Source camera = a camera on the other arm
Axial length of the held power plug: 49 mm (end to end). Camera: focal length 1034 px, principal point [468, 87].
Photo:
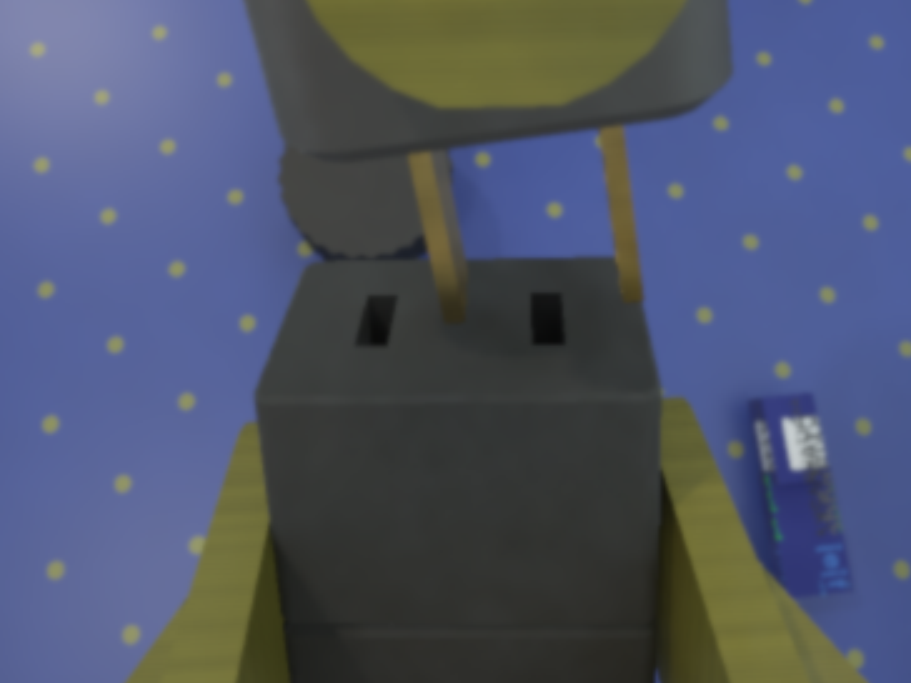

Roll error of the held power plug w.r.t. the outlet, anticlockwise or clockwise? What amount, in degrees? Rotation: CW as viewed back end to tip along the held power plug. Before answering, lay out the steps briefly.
Across its tip, its midline runs from [447, 301] to [639, 278]
Matched to the outlet, that would run from [447, 301] to [639, 278]
So it's rolled about 0°
=> 0°
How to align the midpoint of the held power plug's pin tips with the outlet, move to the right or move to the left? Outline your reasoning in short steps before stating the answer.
Tip at [542, 290], outlet at [461, 318]
Gap along the axis ≈ 2.3 mm
Pushed straight in, it lands at [543, 317]
Its miss has a component of 81.6 px to the right
Scale that way ≈ 13.48 px/mm
Offset = 81.6 / 13.48 = 6.1 mm
=> left
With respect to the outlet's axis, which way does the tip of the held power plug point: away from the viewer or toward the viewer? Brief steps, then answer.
Tip at [542, 290]
10 mm back along its center line: [522, 172]
If it were straight, that would be at [540, 164]
The difference has a component of 5.3 px toward the viewer
At about 5.69 px/mm, that's 5.3 / 5.69 = 0.9 mm
Its back end leans asin(0.9 / 10) = 5° that way, so its tip points away from the viewer
=> away
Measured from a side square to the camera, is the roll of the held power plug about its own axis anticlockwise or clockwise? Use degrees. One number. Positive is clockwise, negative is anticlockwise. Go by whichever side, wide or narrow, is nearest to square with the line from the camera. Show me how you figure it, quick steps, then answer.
Across its tip, its midline runs from [447, 301] to [639, 278]
Square to the camera, that would run from [447, 305] to [638, 275]
So it's rolled about 4° clockwise
=> 4
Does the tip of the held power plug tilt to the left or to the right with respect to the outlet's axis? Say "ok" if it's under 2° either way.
right
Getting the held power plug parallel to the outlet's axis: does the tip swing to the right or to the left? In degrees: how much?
left, 7°
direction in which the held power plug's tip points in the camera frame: [0.17, 0.90, 0.40]
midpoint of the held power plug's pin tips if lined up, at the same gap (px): [460, 291]
